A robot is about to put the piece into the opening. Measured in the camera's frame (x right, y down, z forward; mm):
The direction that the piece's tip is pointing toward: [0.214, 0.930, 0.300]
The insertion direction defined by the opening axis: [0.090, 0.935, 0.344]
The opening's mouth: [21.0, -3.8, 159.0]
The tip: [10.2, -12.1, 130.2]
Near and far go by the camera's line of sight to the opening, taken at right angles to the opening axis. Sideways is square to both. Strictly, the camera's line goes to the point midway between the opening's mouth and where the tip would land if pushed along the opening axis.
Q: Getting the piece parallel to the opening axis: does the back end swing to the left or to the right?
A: Right
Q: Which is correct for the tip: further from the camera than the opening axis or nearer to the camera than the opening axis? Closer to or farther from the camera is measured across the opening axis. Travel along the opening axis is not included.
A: Nearer
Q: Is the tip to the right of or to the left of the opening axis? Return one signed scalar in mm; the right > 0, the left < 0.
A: -7.0
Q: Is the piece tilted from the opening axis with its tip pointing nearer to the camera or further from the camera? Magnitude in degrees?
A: 2 deg nearer
